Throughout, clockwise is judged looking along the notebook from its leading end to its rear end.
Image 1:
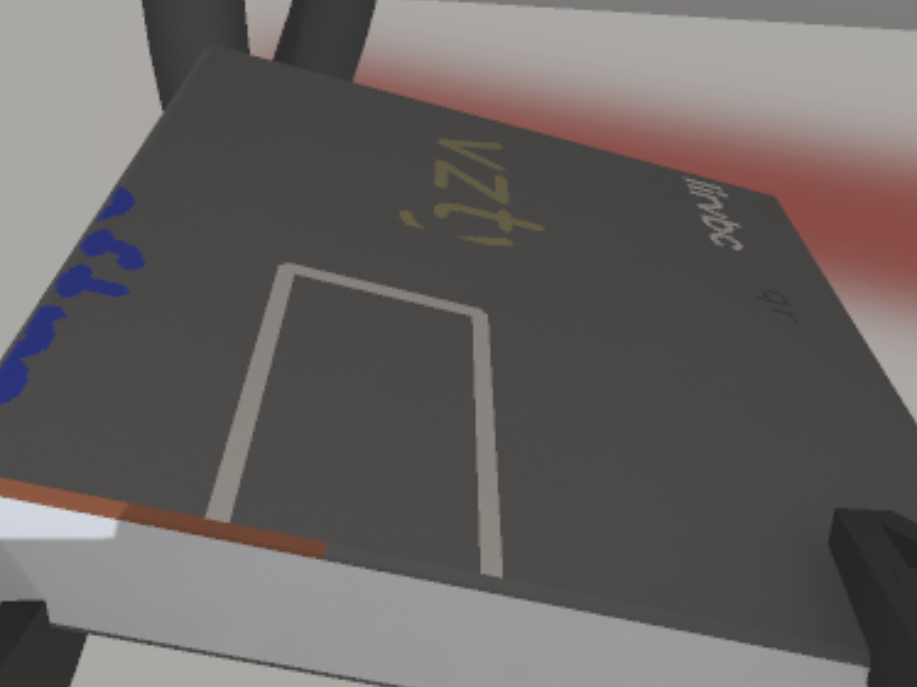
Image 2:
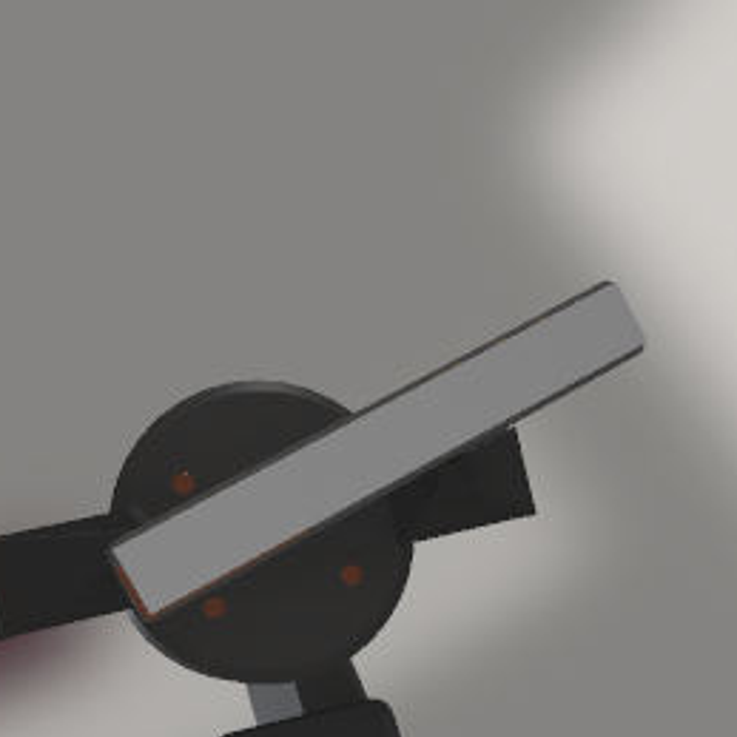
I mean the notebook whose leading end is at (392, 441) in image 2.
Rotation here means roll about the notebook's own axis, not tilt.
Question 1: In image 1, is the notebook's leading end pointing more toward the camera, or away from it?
away
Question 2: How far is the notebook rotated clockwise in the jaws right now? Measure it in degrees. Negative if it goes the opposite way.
-16
